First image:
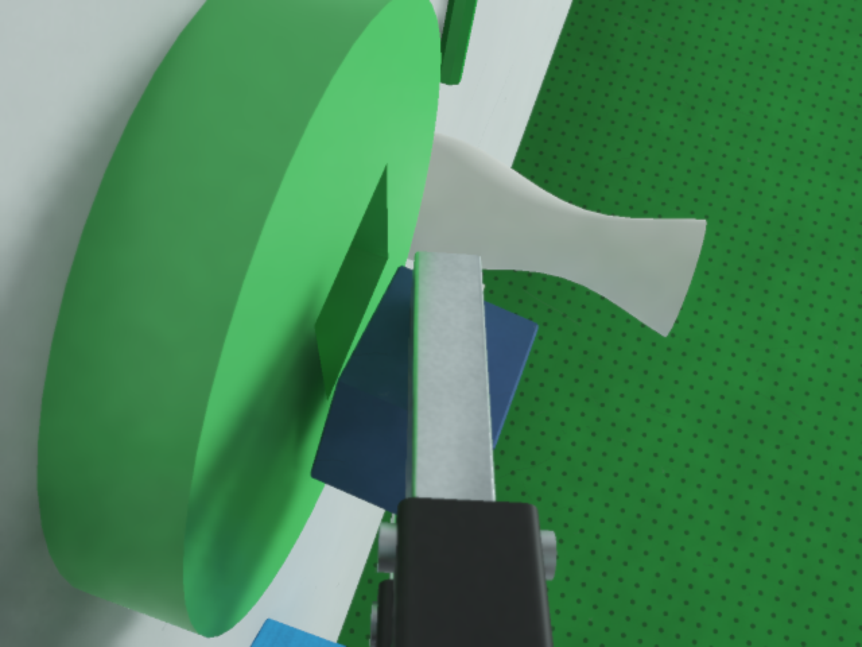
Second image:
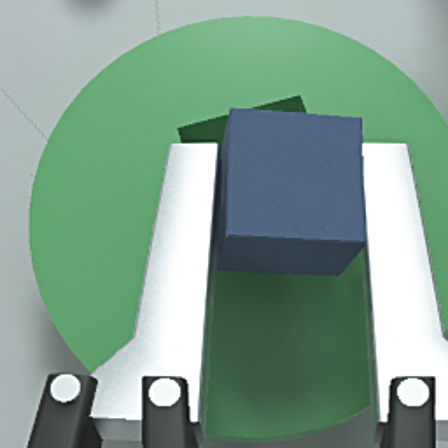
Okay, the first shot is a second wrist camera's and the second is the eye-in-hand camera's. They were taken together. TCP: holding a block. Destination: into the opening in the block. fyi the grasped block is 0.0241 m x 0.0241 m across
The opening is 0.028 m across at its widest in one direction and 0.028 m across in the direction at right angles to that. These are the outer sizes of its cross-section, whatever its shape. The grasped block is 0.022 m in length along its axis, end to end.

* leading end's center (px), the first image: (353, 370)
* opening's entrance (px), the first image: (355, 287)
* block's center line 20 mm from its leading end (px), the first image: (478, 425)
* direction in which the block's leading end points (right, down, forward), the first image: [-0.92, -0.40, 0.03]
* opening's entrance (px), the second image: (258, 167)
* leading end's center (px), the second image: (278, 215)
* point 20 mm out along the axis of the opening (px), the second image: (259, 125)
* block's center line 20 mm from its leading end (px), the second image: (295, 178)
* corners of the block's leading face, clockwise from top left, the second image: (219, 156), (335, 163), (338, 276), (215, 271)
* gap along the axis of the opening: 4.7 mm
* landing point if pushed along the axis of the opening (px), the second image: (277, 223)
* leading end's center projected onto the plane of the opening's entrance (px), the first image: (324, 360)
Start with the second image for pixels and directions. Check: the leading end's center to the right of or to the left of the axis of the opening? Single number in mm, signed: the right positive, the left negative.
4.6
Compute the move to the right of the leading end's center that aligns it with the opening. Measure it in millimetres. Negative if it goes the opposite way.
-4.6
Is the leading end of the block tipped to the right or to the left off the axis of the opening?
left
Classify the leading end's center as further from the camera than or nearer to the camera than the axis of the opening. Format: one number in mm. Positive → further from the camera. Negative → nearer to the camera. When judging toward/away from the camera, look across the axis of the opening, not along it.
-12.1
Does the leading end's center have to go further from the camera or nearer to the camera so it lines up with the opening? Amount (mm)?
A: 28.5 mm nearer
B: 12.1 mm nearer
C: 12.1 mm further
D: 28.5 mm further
C
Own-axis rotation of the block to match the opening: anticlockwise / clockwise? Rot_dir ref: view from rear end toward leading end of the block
anticlockwise
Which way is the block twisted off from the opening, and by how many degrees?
Clockwise, 18°
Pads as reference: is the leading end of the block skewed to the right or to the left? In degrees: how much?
left, 9 deg
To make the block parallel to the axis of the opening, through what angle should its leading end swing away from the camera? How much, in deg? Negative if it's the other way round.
0
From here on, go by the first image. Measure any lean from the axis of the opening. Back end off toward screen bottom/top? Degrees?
Toward screen bottom, 5°
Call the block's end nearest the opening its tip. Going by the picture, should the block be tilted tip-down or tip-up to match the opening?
tip-down
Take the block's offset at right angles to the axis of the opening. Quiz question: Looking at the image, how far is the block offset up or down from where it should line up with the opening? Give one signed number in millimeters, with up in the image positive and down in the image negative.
-11.9 mm
